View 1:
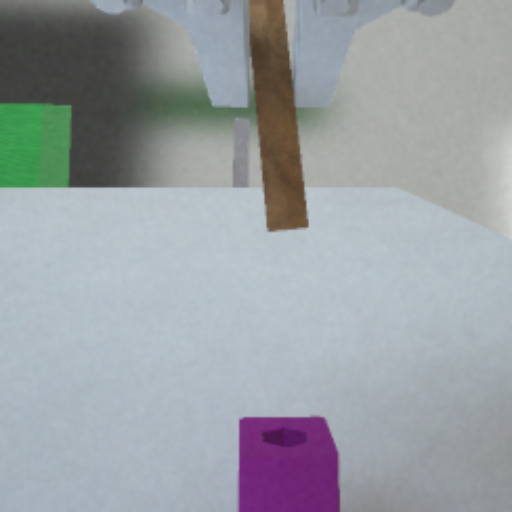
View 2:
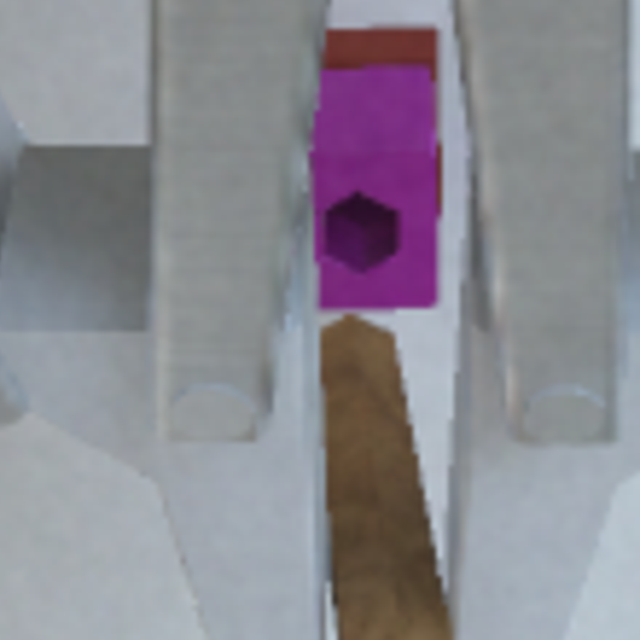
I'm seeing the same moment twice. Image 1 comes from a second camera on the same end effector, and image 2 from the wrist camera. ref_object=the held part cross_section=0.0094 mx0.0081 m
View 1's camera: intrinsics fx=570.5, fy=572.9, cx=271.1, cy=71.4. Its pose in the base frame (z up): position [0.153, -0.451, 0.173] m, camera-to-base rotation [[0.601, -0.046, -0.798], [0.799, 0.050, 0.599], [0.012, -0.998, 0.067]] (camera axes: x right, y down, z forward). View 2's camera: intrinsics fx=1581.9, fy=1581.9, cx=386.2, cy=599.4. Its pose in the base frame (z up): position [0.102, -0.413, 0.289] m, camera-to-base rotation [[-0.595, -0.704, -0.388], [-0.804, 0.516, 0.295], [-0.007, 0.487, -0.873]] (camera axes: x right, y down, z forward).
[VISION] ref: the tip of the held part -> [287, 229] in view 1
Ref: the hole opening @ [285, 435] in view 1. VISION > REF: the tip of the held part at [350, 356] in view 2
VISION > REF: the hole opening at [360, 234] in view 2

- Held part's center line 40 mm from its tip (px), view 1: [268, 39]
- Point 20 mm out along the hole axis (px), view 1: [285, 324]
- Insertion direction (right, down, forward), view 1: [0.00, 0.98, -0.22]
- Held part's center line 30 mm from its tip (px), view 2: [382, 564]
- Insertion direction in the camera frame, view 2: [0.00, -0.62, 0.79]
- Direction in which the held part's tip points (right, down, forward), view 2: [-0.10, -0.66, 0.74]
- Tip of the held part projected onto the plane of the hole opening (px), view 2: [356, 185]
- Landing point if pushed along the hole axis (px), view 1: [288, 448]
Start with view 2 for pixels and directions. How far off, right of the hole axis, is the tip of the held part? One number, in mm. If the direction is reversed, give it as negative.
-0.6
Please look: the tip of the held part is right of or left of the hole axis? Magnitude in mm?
Left, 0.6 mm
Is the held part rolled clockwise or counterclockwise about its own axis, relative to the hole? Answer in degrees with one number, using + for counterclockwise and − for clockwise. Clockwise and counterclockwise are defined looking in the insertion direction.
-3
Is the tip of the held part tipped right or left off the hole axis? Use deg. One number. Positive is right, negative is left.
-6
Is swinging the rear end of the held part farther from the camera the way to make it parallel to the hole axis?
No
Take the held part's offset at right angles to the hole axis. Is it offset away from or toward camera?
Toward
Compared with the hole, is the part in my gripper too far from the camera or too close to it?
It's too close to the camera.
